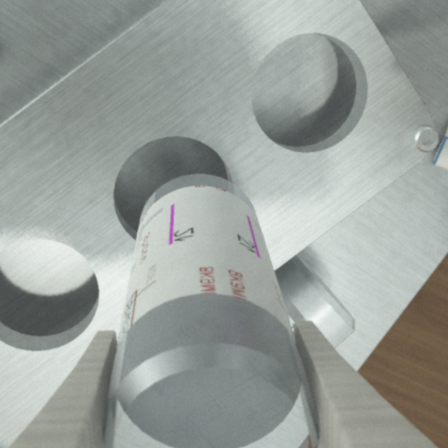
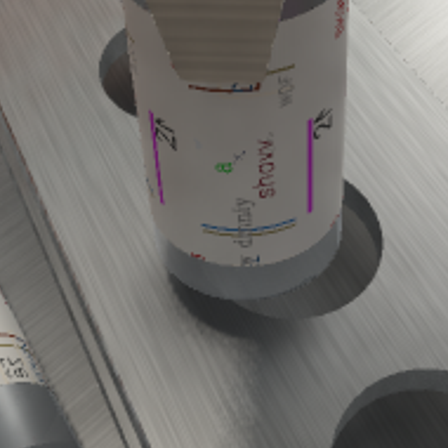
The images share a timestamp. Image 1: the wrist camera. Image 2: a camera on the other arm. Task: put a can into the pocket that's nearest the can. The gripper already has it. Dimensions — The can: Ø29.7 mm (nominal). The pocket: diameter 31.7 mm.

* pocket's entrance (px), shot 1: (174, 195)
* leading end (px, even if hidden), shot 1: (198, 225)
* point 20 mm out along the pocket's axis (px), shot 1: (183, 224)
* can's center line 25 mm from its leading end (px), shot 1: (201, 282)
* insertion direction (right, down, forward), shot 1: [-0.12, -0.17, 0.98]
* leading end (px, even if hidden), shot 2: (248, 234)
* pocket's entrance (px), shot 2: (288, 234)
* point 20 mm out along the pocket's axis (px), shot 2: (295, 158)
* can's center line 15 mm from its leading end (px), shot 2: (244, 165)
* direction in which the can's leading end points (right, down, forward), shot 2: [0.04, 0.81, 0.59]
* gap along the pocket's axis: 6.3 mm
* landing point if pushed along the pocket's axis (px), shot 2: (247, 256)
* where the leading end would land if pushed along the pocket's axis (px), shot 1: (195, 216)
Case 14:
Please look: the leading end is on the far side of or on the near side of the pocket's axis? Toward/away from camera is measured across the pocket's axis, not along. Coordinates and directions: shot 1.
far side
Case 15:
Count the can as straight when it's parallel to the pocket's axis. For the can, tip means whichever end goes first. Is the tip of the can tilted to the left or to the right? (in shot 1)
The tip is tilted to the right.
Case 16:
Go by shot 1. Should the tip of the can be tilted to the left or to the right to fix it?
The tip should be tilted to the left.
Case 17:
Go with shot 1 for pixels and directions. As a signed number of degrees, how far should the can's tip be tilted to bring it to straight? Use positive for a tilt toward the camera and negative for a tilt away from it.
-2.2°
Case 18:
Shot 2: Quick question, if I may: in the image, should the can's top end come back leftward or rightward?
It should come back 4.2° rightward.
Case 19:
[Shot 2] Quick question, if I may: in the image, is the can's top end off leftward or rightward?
It is off 4.2° leftward.
